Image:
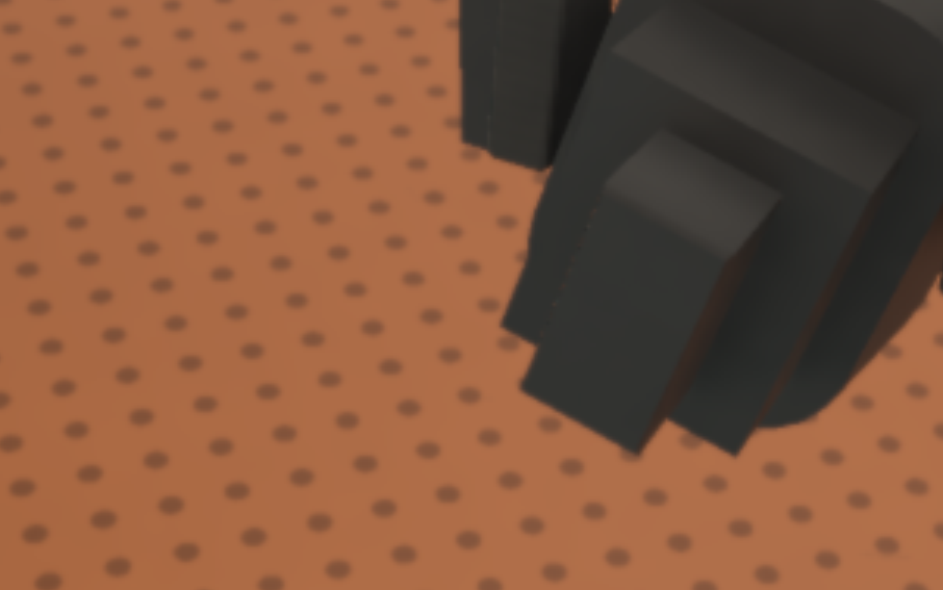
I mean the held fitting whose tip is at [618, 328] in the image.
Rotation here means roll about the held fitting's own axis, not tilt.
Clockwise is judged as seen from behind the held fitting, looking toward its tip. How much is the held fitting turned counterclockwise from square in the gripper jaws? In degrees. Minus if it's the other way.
13
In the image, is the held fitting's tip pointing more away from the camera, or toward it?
toward
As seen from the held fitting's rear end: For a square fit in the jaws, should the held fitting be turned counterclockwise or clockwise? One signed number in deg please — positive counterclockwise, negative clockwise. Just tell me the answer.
-13
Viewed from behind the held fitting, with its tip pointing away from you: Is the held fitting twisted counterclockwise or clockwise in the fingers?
counterclockwise
